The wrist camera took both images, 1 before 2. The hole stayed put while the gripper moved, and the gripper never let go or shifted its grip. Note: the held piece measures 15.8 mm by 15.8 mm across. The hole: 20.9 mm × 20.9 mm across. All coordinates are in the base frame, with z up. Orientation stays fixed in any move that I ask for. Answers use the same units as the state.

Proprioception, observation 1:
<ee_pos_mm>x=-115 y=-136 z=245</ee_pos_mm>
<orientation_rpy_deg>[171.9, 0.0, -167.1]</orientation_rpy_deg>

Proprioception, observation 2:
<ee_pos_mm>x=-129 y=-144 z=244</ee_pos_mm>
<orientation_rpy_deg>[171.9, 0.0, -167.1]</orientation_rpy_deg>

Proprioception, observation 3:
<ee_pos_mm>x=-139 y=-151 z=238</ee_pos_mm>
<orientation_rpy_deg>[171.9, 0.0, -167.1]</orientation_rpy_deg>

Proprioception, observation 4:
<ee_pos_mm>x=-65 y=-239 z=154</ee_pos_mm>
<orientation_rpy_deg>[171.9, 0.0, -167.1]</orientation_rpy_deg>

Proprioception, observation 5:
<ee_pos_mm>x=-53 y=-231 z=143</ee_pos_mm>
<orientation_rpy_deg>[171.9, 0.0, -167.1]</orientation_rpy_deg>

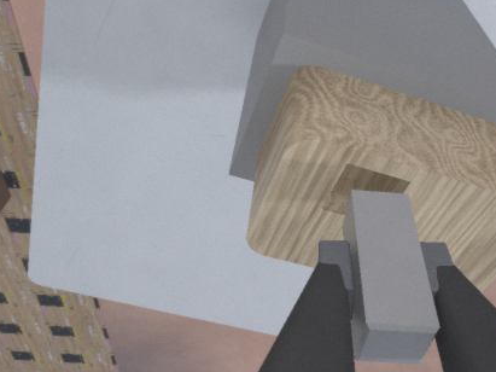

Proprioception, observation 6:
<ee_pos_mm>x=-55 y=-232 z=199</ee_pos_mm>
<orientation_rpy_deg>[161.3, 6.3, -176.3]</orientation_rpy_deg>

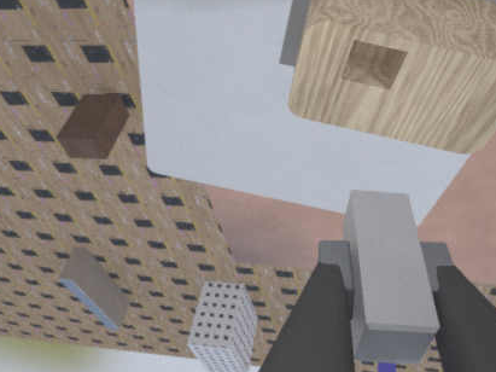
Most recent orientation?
[161.3, 6.3, -176.3]
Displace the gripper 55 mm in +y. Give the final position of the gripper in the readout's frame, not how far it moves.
x=-55 y=-177 z=199
